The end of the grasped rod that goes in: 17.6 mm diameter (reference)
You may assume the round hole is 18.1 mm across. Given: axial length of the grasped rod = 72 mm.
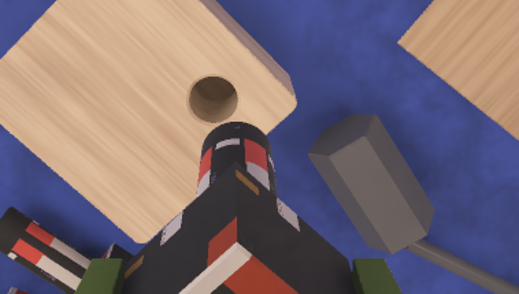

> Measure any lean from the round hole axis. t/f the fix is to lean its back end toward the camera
true
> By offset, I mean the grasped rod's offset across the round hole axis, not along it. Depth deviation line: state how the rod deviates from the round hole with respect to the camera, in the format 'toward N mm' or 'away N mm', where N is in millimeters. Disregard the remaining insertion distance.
toward 10.7 mm
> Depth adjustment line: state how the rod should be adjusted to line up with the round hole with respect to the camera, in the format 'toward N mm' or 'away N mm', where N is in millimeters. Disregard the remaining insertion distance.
away 10.7 mm
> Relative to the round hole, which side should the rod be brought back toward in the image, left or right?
Left
